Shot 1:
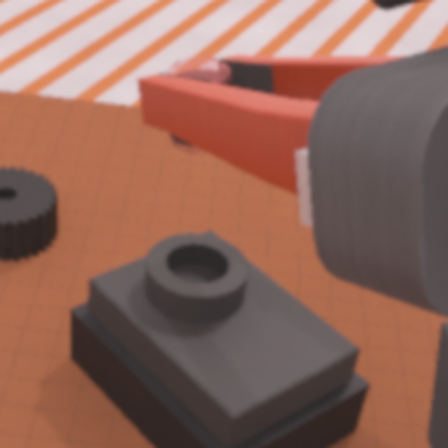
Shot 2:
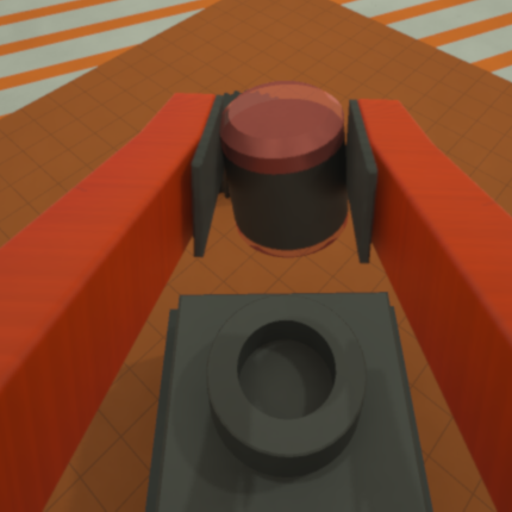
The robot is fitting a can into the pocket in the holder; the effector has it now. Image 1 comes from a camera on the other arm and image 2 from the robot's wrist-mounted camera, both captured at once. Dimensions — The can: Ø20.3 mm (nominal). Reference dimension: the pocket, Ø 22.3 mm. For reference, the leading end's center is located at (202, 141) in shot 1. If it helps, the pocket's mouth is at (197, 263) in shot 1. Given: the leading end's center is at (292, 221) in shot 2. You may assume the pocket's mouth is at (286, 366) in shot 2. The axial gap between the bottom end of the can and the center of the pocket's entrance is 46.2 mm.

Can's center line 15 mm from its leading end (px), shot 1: (198, 98)
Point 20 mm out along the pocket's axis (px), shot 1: (203, 216)
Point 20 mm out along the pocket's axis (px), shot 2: (288, 320)
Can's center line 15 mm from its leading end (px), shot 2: (285, 157)
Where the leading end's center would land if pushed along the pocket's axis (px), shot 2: (286, 346)
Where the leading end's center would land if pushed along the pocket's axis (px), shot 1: (189, 256)

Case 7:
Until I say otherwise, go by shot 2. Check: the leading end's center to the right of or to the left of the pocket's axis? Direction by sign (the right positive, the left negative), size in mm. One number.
-0.3

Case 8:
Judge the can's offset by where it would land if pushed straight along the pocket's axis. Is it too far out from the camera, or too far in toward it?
Too far out from the camera, 4.5 mm.

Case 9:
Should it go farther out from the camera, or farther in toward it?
Farther in toward the camera, 4.5 mm.

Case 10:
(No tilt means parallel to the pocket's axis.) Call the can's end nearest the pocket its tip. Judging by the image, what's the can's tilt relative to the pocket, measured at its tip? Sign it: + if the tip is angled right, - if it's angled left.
7°

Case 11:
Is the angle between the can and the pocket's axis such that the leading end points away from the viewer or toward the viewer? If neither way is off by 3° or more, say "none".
Toward
